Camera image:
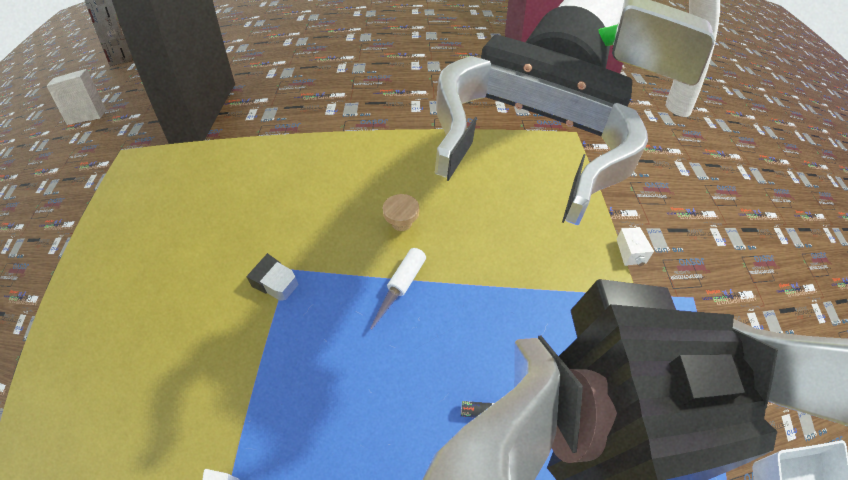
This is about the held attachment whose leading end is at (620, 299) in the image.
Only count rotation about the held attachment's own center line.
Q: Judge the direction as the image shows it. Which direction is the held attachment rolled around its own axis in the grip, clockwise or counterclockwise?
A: Clockwise
